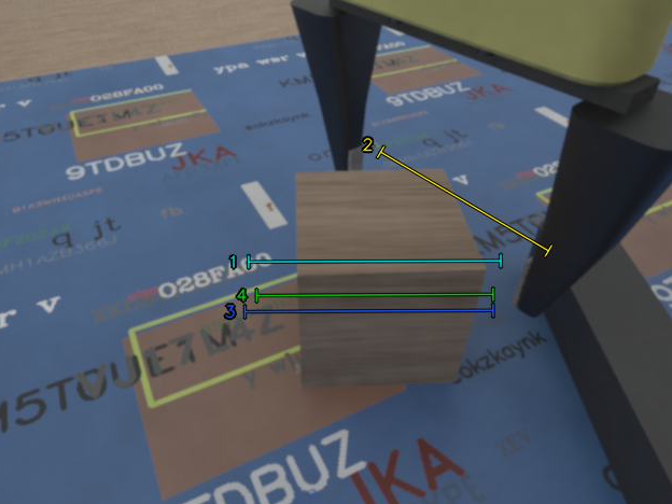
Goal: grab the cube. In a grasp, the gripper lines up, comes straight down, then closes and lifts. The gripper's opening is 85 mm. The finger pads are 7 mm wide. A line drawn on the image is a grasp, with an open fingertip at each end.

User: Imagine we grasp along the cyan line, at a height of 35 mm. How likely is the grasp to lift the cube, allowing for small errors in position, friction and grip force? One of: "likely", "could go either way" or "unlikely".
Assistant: likely
